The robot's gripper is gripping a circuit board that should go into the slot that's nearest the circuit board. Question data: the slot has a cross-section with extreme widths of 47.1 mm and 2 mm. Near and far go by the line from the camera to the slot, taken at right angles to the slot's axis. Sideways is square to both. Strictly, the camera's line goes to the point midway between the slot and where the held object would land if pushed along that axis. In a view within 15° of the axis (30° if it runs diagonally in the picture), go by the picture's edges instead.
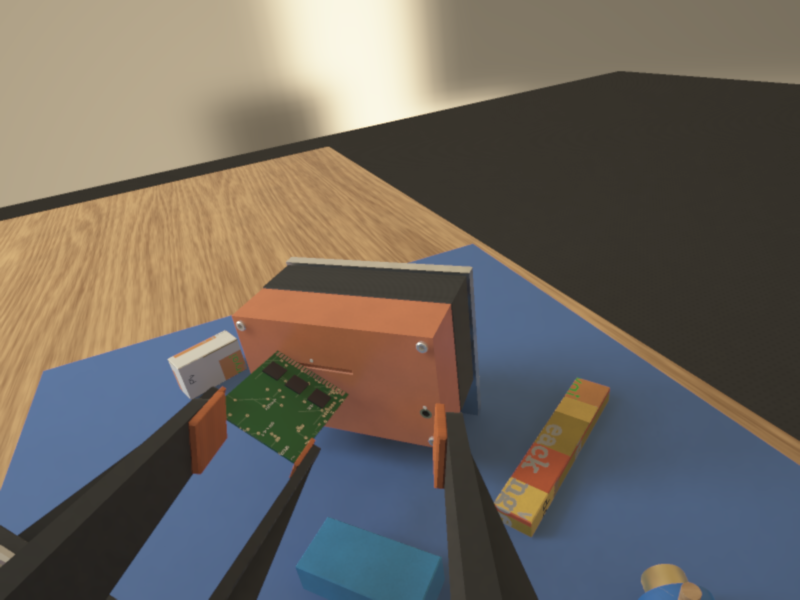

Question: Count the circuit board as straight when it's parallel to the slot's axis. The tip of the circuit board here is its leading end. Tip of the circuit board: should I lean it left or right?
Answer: Left.

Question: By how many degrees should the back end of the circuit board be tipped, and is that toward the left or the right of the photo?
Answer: 4°, toward the right.

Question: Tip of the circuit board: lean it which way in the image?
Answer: Left

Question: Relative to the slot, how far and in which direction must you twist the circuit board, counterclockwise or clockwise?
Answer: Twist it 28° counterclockwise.

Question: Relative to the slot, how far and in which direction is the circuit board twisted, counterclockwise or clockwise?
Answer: It's twisted 28° clockwise.

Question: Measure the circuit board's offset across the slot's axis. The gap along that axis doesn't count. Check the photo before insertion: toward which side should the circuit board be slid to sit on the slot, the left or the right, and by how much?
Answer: The left, 2 mm

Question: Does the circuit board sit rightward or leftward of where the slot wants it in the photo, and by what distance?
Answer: Rightward, 2 mm

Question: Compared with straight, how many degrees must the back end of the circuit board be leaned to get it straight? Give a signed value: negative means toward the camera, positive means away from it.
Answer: +5°

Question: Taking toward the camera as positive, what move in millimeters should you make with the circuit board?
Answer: 2 mm

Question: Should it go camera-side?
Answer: Yes.

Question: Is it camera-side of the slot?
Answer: No.
